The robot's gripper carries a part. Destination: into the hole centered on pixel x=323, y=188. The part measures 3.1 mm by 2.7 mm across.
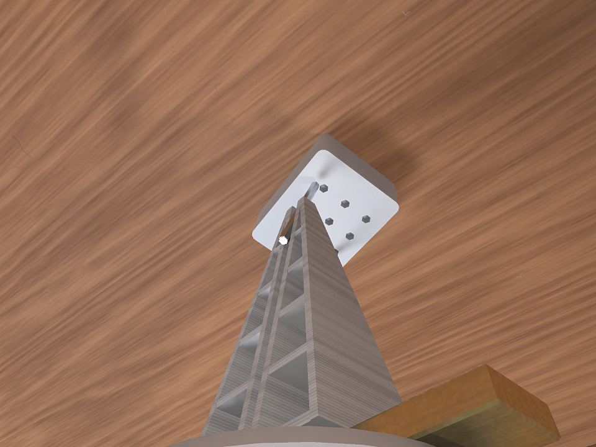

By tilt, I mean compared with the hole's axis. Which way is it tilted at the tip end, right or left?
right

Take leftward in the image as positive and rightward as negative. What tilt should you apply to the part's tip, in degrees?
9°

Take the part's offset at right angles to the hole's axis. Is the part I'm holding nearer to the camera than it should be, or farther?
It's nearer than it should be.

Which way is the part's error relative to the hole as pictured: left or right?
Left
